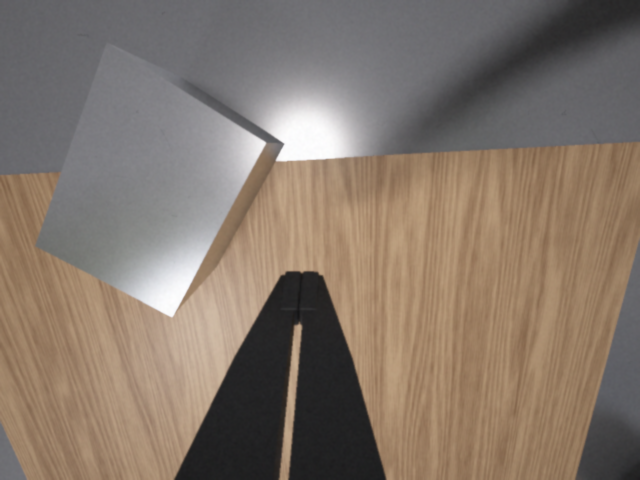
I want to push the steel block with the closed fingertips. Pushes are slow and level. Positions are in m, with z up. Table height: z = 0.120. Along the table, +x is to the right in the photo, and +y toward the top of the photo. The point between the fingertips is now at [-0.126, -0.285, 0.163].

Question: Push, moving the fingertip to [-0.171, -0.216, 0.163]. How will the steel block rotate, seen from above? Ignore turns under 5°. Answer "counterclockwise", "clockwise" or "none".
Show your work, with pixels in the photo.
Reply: The push goes from [302, 279] to [177, 106].
In the photo, it goes mostly up.
The center of mass is at [177, 187]. Projected to the push's height, it's at [159, 193].
The push's line passes right of the center of mass.
Pushing up, right of the center of mass, turns it counterclockwise.
Answer: counterclockwise
